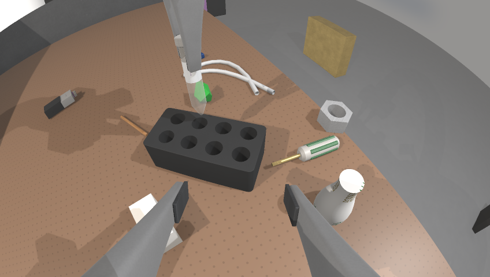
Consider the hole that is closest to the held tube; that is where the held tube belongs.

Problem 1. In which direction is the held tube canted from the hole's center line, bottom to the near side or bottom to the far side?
Near side
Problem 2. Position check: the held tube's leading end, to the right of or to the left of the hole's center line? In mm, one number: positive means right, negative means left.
3.8
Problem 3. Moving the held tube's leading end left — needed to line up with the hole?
Yes
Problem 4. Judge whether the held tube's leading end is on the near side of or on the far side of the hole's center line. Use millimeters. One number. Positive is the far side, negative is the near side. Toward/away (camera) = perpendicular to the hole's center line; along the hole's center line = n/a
2.9
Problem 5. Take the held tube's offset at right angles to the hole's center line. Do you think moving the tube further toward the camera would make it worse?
No
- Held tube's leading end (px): (201, 113)
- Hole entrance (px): (199, 123)
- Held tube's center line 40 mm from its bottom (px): (193, 79)
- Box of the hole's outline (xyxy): [191, 117, 207, 129]
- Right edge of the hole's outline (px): (207, 121)
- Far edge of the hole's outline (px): (198, 117)
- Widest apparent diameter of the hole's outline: 16 px
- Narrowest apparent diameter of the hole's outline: 11 px
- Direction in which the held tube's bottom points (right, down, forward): [0.05, 0.71, 0.70]
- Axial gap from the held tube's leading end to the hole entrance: 9.2 mm
